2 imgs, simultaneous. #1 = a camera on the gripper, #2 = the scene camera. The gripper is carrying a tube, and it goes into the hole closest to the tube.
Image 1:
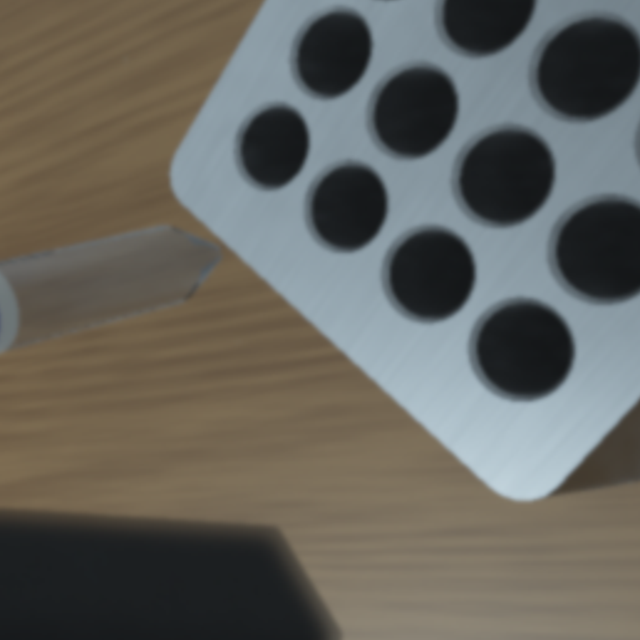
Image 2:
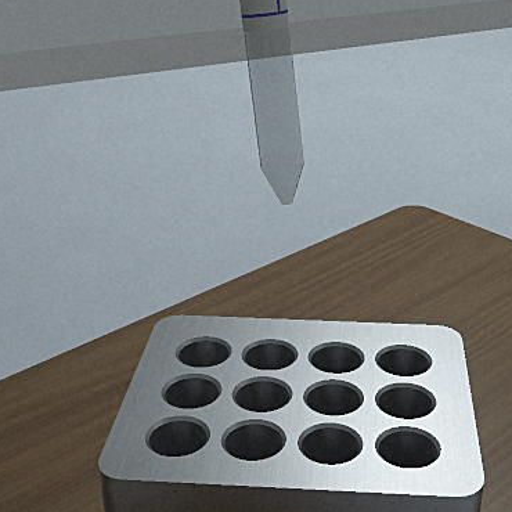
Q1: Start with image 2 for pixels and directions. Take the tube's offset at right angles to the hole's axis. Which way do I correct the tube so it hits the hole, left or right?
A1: left
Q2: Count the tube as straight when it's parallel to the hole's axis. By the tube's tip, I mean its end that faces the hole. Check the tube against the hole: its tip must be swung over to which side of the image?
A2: Left
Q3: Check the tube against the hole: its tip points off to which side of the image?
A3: Right
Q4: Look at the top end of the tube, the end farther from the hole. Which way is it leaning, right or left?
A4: Left
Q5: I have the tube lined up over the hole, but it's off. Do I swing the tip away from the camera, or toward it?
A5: Away from the camera.
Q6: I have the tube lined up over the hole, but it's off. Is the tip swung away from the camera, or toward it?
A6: Toward the camera.
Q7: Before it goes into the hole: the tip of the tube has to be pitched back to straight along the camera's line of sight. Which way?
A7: Away from the lens
